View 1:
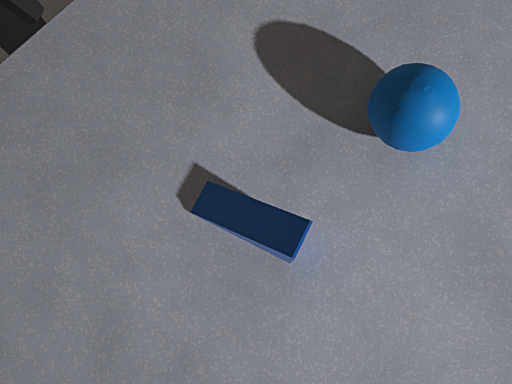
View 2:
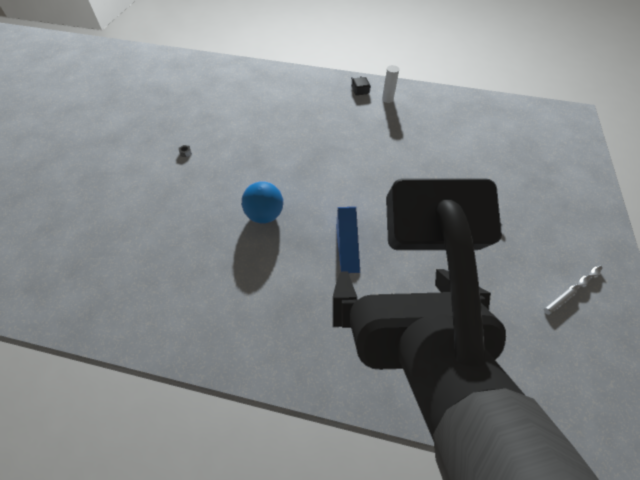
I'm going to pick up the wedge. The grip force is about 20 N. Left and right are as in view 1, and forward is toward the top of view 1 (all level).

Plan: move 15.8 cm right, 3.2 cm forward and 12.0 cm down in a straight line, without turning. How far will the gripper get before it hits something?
All the way
